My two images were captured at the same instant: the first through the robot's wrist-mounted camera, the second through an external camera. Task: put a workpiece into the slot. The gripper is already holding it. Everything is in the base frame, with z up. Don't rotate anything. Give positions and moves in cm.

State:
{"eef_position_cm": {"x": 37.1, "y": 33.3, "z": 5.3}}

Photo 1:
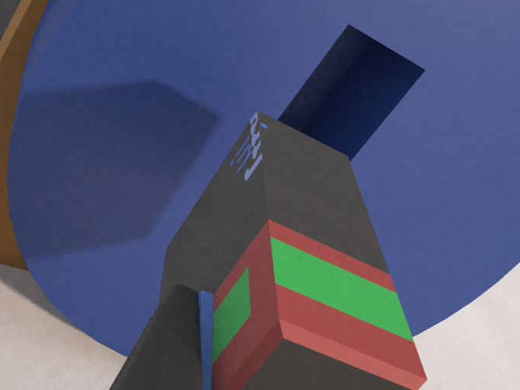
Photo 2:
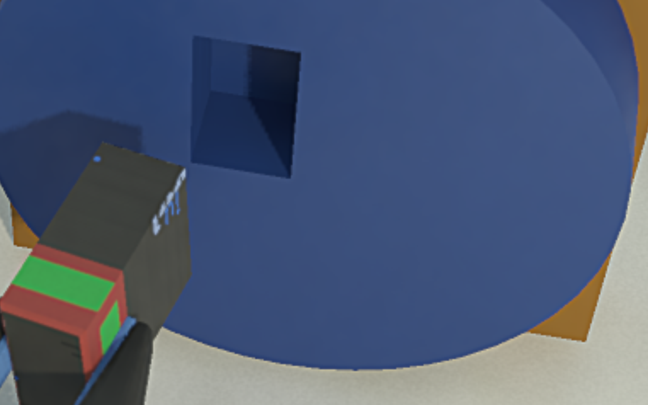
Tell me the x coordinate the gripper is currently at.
37.1 cm
